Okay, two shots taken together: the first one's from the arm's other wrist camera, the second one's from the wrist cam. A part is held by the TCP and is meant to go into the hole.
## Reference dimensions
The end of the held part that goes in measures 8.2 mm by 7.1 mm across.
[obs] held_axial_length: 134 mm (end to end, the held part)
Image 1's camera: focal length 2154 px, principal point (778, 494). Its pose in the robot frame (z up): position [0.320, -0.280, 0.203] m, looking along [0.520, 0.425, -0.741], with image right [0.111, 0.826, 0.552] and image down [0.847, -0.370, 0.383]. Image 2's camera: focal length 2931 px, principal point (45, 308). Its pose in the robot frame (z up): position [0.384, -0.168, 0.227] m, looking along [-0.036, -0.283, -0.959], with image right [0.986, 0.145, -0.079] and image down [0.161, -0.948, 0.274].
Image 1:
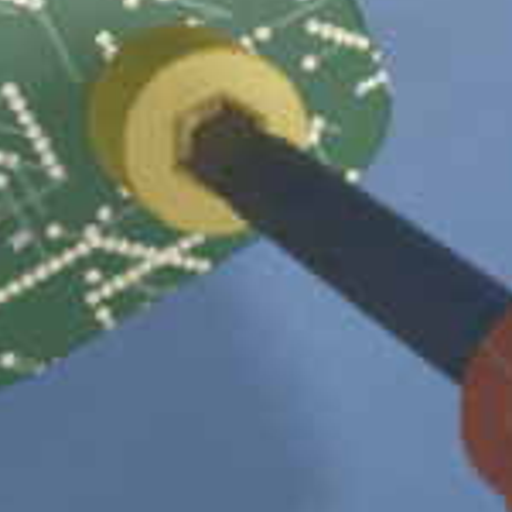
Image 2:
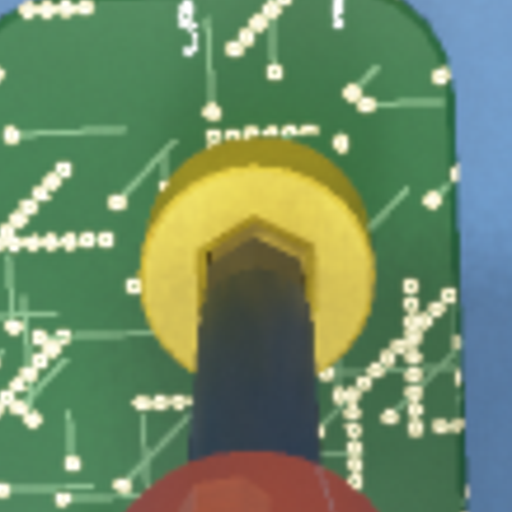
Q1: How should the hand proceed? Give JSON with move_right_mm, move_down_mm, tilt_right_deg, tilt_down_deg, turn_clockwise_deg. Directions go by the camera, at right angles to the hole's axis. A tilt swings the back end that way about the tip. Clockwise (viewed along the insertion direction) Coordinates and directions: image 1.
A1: {"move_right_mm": 0.1, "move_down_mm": 0.0, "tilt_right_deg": -1, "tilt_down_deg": 0, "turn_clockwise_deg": 0}
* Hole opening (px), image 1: (219, 144)
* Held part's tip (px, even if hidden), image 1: (224, 149)
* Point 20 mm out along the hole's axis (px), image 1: (303, 205)
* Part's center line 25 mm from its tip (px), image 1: (334, 229)
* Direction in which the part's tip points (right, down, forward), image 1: [-0.56, -0.38, 0.73]
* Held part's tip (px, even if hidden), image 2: (256, 287)
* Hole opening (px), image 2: (256, 281)
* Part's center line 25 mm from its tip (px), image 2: (255, 383)
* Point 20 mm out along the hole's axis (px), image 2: (253, 357)
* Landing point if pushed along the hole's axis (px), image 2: (256, 282)
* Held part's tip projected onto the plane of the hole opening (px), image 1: (218, 145)
